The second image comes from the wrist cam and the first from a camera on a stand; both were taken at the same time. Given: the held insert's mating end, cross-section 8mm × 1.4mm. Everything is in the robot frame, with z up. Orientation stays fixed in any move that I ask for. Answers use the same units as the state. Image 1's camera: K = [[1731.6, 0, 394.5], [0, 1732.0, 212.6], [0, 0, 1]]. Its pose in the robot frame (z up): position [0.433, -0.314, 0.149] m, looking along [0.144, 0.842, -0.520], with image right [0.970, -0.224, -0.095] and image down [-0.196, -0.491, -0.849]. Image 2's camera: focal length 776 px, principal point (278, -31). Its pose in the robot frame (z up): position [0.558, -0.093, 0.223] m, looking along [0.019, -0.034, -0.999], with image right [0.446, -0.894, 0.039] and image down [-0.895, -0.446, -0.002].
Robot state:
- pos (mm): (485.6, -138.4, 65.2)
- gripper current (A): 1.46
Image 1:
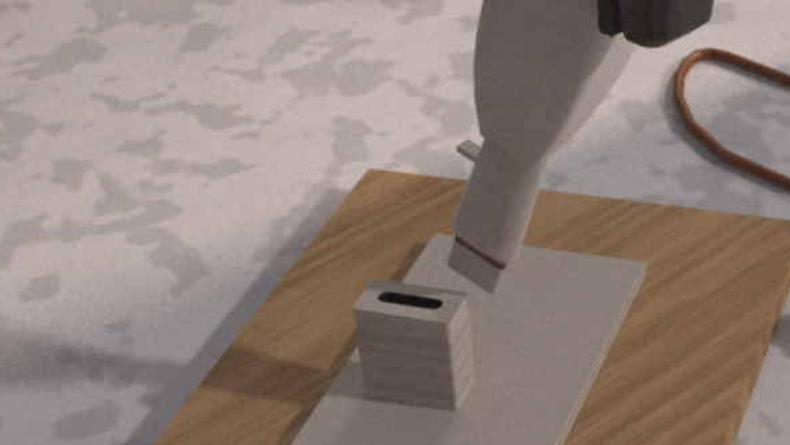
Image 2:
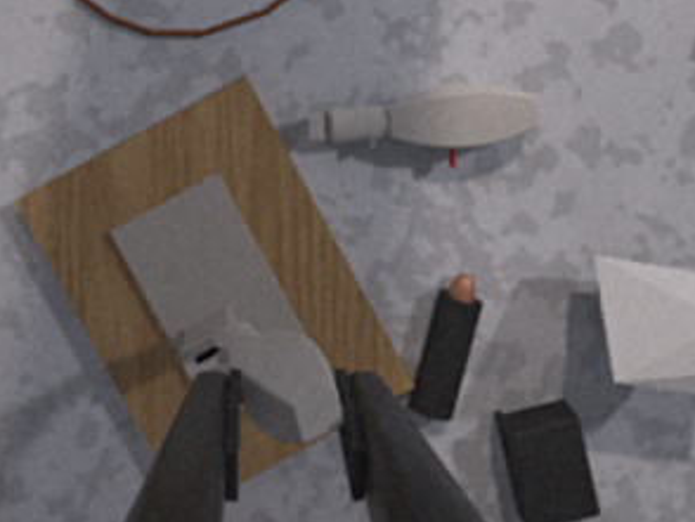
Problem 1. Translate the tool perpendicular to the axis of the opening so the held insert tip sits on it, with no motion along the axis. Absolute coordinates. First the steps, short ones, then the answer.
Now at (485.6, -138.4, 65.2)
Move by (-8.4, 0.4, 0.0)
x: 485.6 - 8.4 = 477.2
y: -138.4 + 0.4 = -138.0
z: 65.2 + 0.0 = 65.2
Final answer: (477.2, -138.0, 65.2)
